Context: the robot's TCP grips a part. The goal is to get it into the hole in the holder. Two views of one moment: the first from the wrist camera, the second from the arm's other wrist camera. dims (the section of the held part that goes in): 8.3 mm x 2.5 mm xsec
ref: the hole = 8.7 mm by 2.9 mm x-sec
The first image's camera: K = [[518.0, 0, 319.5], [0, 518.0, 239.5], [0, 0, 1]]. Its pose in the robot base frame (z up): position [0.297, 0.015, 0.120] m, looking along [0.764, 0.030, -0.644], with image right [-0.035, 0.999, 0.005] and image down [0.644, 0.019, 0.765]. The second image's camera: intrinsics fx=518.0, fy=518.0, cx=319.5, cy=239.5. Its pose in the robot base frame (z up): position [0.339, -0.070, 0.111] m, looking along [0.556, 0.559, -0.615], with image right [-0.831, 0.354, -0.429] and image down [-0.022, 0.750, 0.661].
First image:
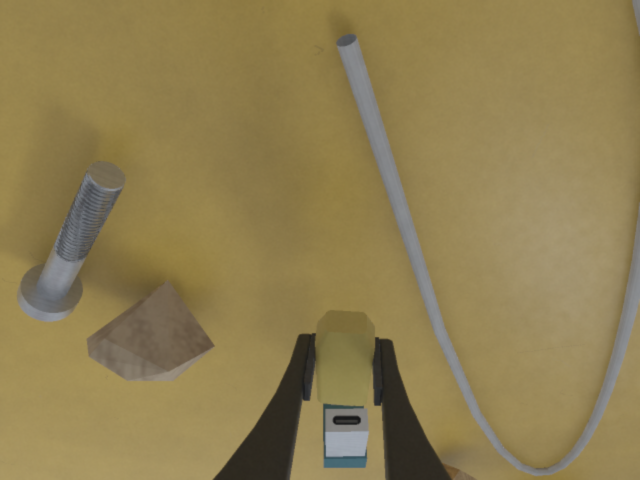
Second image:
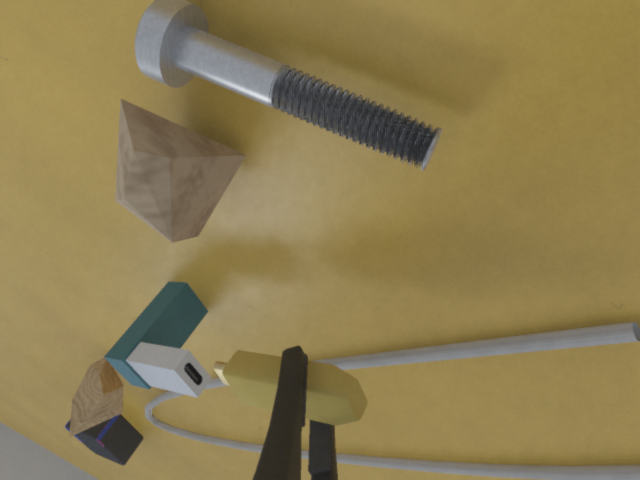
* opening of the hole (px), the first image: [346, 420]
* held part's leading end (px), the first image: [341, 401]
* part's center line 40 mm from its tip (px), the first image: [345, 329]
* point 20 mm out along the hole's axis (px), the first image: [348, 392]
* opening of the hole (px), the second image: [193, 374]
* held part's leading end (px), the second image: [221, 373]
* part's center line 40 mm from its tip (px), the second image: [344, 397]
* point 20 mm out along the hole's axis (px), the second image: [244, 384]
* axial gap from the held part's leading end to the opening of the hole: 11.6 mm
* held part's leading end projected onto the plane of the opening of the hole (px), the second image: [192, 367]
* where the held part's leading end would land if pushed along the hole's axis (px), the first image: [341, 416]

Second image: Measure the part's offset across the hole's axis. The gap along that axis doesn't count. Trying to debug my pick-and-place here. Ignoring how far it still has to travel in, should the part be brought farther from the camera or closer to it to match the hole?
Farther

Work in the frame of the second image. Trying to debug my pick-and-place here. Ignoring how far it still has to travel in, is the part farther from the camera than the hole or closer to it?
Closer

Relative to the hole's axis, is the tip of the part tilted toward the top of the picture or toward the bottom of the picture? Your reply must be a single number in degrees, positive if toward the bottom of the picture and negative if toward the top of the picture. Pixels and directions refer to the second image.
0

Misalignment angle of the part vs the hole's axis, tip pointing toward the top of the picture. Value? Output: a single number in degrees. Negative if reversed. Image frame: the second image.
0

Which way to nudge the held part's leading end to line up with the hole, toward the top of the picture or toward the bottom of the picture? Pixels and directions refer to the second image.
down

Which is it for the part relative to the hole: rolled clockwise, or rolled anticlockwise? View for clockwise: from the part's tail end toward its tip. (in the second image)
clockwise
